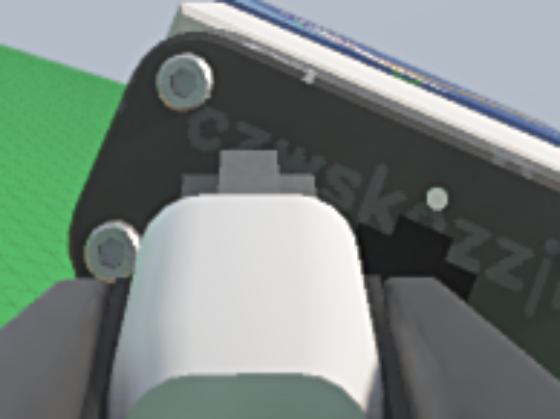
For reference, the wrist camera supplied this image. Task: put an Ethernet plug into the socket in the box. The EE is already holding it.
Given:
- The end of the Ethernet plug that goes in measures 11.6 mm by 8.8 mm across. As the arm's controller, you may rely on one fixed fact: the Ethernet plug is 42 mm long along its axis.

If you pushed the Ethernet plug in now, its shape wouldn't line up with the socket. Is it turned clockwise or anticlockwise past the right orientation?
It's turned anticlockwise past it.
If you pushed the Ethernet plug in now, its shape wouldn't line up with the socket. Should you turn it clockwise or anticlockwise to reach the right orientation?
Turn it clockwise.
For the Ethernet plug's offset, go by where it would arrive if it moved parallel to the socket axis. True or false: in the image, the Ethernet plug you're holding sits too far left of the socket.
True
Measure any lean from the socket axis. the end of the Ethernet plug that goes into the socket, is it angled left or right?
left
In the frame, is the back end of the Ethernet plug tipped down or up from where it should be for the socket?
down
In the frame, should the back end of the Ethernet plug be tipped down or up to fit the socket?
up
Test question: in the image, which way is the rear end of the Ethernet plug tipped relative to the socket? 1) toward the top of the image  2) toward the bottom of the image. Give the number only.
2
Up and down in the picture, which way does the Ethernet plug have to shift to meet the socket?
Down
